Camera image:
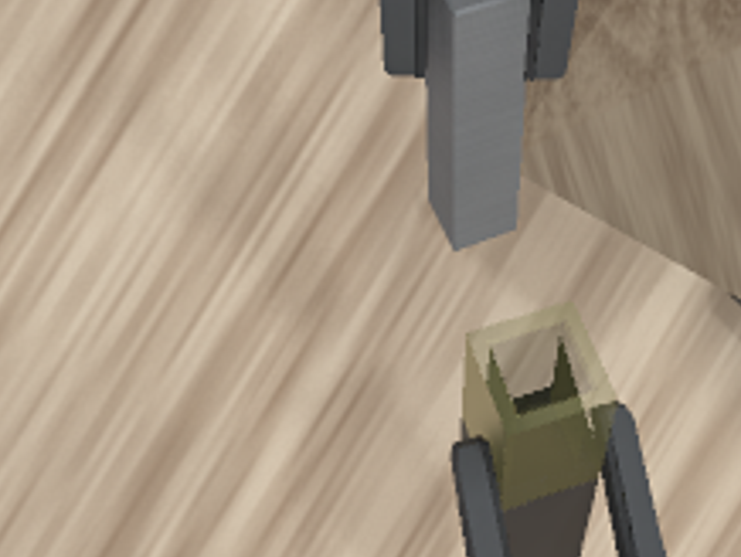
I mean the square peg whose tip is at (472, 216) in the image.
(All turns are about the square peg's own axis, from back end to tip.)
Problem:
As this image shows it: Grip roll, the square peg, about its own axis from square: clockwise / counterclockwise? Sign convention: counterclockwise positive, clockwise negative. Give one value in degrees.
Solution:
+24
